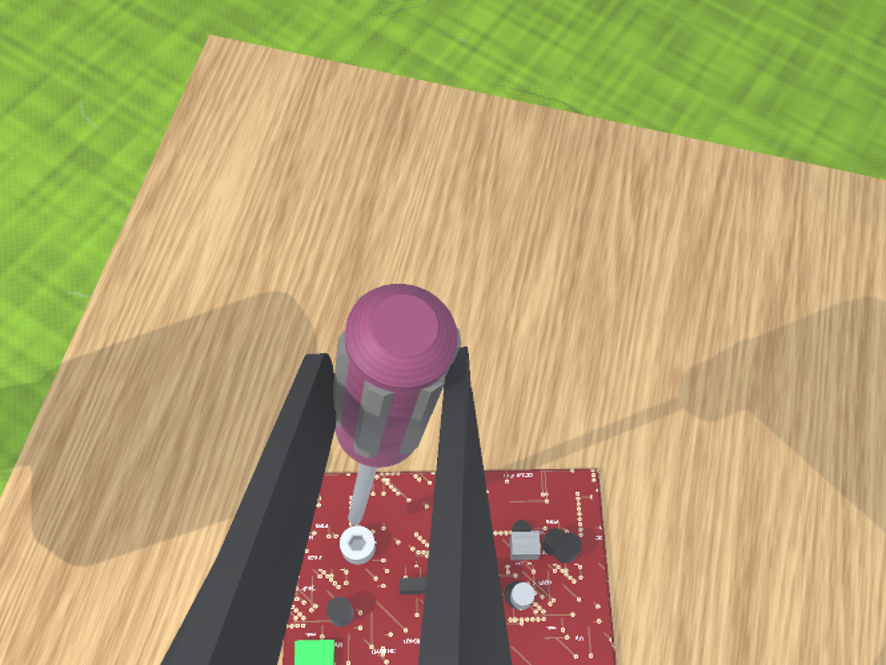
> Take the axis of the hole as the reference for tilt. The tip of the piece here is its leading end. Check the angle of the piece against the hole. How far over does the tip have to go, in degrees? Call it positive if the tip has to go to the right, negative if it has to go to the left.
+6°

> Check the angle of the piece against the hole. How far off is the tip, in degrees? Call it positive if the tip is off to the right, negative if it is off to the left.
-6°

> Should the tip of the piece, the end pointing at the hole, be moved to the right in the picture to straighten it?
Yes

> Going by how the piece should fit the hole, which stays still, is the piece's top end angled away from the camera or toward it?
The top end is angled 5 degrees toward the camera.

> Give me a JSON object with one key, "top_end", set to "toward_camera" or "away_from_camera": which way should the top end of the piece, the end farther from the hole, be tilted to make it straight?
{"top_end": "away_from_camera"}

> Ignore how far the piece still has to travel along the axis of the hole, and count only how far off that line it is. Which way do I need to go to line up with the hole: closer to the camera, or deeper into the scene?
Closer to the camera.

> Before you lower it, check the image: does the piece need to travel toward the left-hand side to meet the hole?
Yes
